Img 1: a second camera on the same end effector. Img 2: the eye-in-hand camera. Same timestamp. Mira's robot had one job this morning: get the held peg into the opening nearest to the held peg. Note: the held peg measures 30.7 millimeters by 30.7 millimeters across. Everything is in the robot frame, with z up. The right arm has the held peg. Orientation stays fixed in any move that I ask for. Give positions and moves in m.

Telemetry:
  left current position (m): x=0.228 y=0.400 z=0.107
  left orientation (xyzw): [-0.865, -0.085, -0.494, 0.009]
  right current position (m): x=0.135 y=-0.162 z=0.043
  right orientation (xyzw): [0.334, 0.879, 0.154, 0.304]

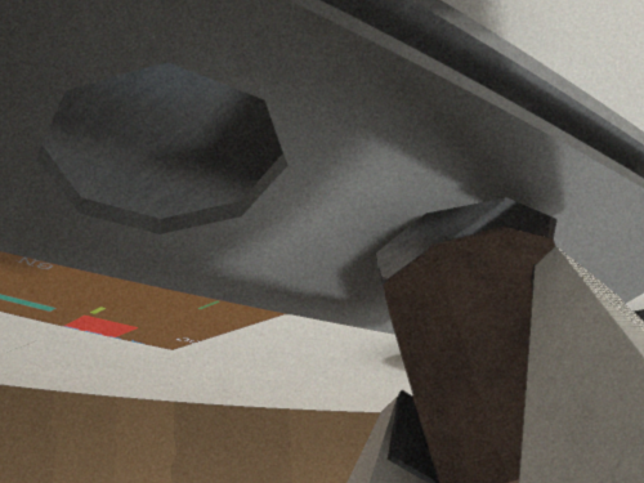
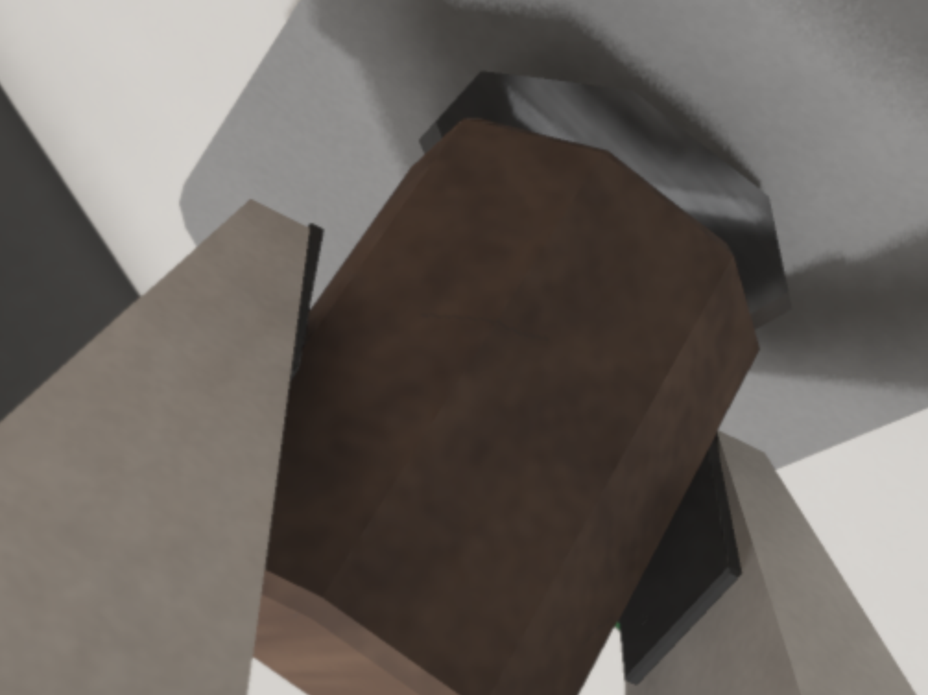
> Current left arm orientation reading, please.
[-0.865, -0.085, -0.494, 0.009]
